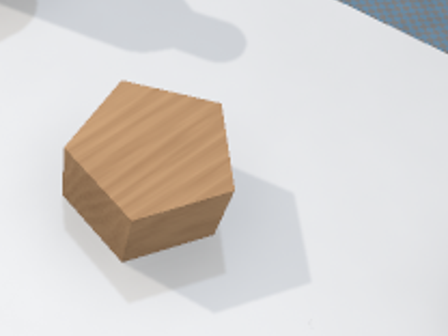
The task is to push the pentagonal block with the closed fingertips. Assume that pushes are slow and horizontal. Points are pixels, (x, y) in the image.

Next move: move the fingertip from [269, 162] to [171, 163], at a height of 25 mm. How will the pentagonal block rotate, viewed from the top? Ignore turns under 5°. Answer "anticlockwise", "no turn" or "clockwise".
no turn

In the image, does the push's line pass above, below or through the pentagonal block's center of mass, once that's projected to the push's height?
Through it

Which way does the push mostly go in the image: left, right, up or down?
left
